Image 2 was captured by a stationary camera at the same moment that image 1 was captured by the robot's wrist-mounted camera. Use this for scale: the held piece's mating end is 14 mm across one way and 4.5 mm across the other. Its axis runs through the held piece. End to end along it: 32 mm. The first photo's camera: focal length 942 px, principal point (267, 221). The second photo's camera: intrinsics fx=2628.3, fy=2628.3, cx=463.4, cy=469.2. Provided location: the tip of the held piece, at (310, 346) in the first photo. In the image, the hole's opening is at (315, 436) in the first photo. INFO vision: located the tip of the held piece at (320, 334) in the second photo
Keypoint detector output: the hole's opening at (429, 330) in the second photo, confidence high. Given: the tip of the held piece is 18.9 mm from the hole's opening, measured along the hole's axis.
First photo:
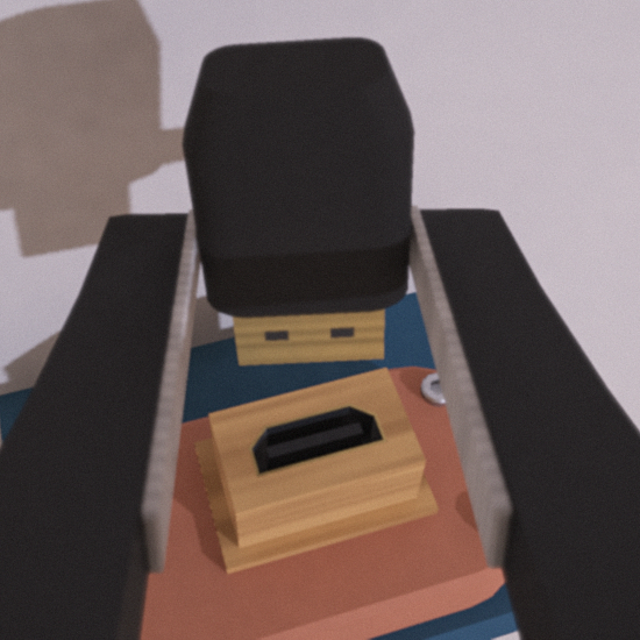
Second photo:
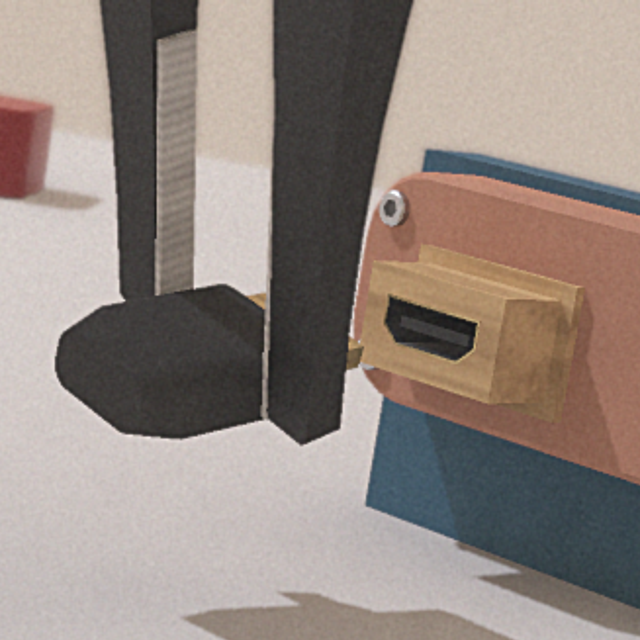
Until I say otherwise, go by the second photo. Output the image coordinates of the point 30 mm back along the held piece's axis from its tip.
(114, 377)

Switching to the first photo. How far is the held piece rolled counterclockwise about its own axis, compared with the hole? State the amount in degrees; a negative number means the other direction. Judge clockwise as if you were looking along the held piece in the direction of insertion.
-15

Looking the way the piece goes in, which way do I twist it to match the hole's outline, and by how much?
Counterclockwise, 15°

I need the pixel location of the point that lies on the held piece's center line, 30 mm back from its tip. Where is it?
(295, 90)

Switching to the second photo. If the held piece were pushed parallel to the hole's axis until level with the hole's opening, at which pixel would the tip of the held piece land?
(433, 335)

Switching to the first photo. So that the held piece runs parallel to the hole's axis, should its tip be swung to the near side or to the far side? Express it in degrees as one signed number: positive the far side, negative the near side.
+9

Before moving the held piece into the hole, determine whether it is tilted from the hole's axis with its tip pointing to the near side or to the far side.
near side

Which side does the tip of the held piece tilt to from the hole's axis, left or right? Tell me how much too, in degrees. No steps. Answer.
right, 4°

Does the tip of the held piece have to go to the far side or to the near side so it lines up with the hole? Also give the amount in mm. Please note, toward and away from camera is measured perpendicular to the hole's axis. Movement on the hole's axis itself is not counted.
near side, 0.1 mm

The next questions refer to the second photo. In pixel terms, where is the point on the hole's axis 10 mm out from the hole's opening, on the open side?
(370, 329)

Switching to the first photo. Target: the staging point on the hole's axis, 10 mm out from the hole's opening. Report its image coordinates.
(317, 392)

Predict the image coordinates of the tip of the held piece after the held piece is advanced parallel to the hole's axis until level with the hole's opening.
(307, 435)
